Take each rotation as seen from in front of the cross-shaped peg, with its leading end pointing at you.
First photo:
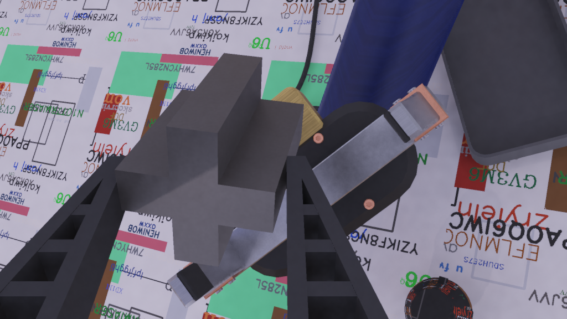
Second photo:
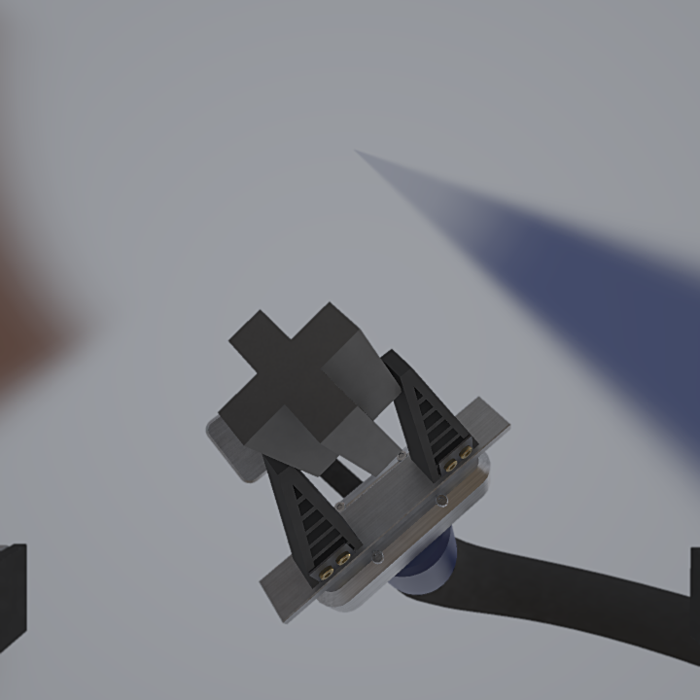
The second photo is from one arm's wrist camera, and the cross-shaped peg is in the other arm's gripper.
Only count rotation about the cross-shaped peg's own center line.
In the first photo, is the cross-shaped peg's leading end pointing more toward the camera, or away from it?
Away

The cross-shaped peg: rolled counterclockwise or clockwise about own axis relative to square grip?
Counterclockwise
